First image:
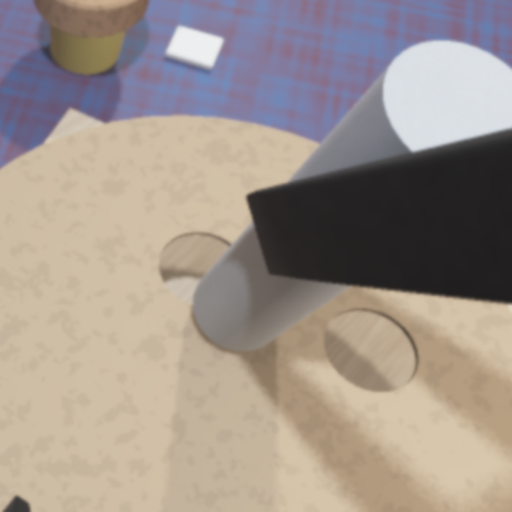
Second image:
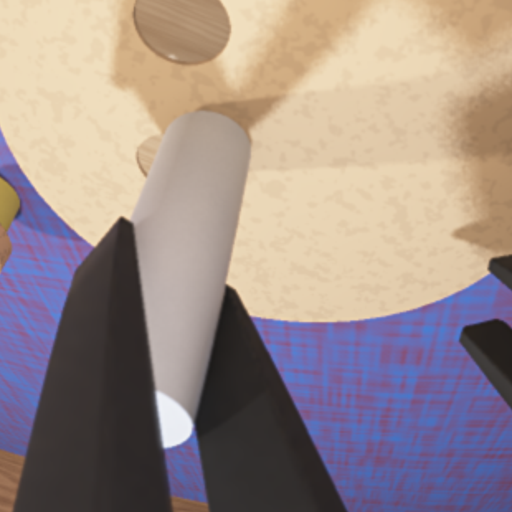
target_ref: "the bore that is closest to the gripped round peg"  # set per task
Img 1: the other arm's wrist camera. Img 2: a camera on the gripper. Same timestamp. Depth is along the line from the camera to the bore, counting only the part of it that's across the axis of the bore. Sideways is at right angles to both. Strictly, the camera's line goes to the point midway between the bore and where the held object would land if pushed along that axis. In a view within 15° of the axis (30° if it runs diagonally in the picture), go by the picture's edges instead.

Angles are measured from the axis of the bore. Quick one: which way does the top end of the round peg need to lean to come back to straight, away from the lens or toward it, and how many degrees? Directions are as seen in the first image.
Away from the lens, 3°
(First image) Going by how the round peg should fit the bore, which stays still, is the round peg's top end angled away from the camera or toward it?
The top end is angled 3 degrees toward the camera.
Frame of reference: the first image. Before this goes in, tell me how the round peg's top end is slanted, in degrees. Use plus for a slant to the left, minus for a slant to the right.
-8°
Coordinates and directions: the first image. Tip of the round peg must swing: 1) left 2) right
2
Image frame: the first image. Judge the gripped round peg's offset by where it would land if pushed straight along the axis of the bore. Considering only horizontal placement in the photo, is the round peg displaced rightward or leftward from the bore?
It's displaced rightward.
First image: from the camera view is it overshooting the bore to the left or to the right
to the right
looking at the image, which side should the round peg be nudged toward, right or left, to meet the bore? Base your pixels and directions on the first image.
left
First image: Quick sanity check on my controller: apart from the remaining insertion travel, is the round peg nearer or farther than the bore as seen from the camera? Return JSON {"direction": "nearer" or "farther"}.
{"direction": "nearer"}
